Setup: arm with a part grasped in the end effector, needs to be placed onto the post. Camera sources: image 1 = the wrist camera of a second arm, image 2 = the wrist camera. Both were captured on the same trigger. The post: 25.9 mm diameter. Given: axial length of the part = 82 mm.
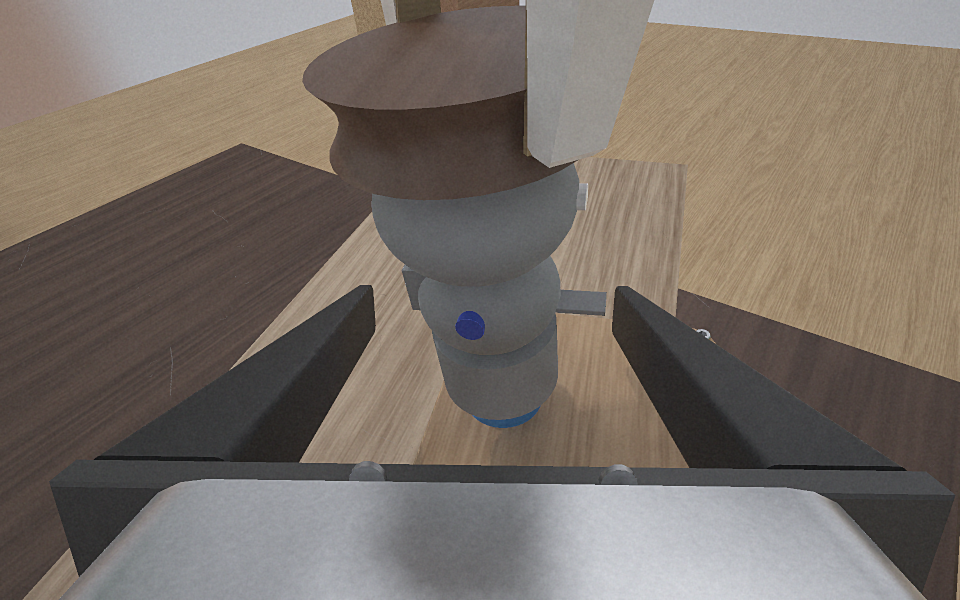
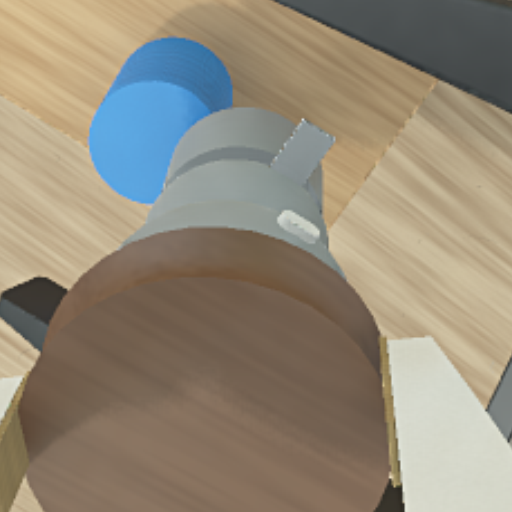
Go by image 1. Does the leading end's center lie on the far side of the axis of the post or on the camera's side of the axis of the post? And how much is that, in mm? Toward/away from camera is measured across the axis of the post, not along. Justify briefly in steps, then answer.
Image 1: leading end at (501, 372), post at (499, 326)
Image 2: leading end at (246, 178), post at (154, 144)
Let g be the gap along the axis, d the offset away from image 1's camera, and s the offset to the right in image 1
s ≈ -0.3 mm
In image 1 it looks -12.5 mm out along the axis: 0.72 g + 0.69 d = -12.5
In image 2 it looks 19.1 mm across the axis (right is positive): -1.0 d - 0.05 s = 19.1
Solving: g = 0.9 mm, d = -19.1 mm
Answer: Camera's side, 19.1 mm

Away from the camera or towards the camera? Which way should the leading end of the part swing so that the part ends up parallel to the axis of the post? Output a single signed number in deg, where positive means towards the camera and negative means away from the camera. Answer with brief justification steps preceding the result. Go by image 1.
If it were straight, the part would be seen about 41° from end-on
It's seen about 40° from end-on
Its back end leans 41 - 40 = 1° towards the camera, so its leading end points away from the camera
Answer: +1

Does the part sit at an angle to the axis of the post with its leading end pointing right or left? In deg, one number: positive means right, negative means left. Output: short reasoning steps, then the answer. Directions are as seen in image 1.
Leading end at (501, 372)
50 mm back along its center line: (477, 213)
If it were straight, that would be at (490, 210)
The difference has a component of 12.7 px left
At about 4.91 px/mm, that's 12.7 / 4.91 = 2.6 mm
Its back end leans asin(2.6 / 50) = 3° that way, so its leading end points right
Answer: +3
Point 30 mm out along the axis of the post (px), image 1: (493, 242)
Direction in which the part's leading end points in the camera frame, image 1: [0.12, 0.74, 0.66]
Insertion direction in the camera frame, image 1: [0.07, 0.76, 0.65]
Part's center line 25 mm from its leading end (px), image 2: (237, 238)
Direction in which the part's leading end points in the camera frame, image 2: [0.00, -0.34, 0.94]
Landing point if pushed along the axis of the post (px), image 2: (246, 176)
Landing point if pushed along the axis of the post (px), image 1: (501, 375)
